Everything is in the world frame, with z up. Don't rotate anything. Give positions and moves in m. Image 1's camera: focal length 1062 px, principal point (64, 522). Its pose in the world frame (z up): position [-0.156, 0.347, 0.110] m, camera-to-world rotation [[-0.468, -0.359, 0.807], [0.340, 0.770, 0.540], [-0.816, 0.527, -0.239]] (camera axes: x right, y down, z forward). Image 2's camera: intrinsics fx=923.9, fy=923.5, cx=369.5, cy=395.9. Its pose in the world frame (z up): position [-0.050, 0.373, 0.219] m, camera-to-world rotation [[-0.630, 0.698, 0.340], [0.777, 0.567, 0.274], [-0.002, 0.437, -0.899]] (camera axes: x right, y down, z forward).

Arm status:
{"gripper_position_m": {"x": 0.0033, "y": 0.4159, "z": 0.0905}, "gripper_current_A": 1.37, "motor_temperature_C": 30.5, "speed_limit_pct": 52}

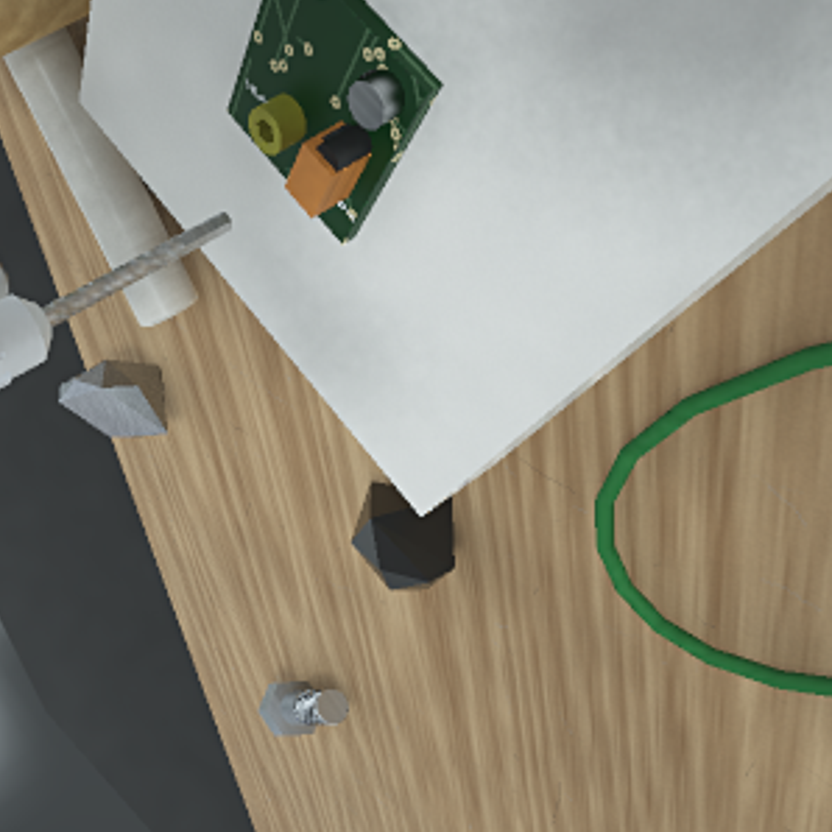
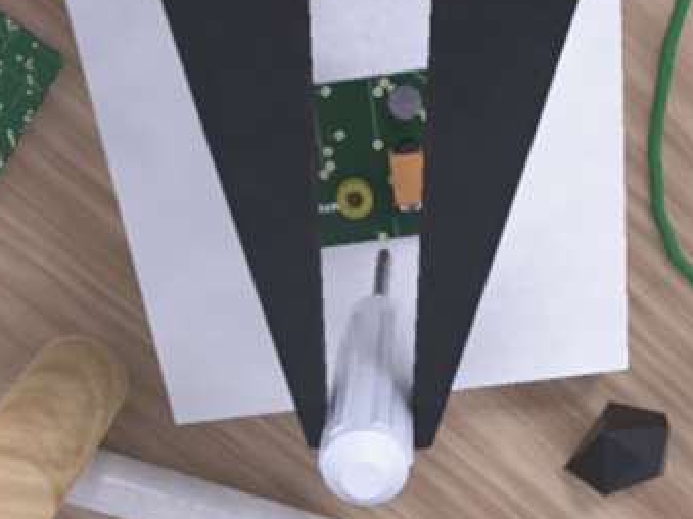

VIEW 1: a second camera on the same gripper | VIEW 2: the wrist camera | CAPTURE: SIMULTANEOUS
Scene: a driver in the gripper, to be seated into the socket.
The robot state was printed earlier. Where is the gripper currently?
{"x": 0.0033, "y": 0.4159, "z": 0.0905}
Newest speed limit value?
52%
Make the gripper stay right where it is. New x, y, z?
{"x": 0.0033, "y": 0.4159, "z": 0.0905}
